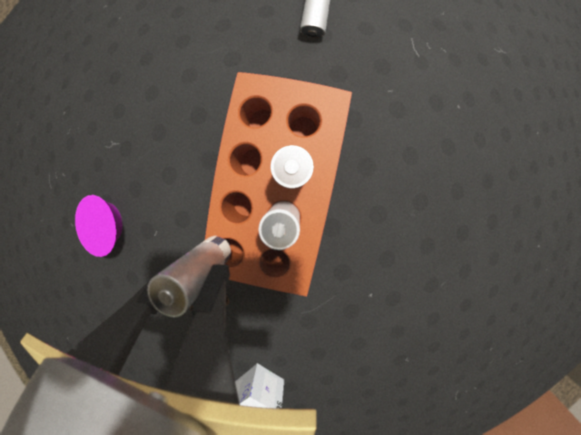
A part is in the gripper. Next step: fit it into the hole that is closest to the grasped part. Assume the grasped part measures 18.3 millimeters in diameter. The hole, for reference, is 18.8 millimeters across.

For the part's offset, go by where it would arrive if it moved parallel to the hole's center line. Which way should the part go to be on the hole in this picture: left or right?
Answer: right
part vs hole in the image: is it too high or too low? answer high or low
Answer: high
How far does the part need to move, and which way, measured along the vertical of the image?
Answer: 2.1 mm toward the bottom
